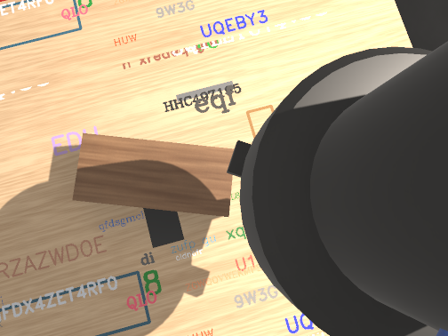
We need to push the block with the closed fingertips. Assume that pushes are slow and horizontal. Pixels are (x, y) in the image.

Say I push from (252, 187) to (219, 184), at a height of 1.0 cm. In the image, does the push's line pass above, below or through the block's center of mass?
Through it

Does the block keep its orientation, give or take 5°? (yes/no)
yes
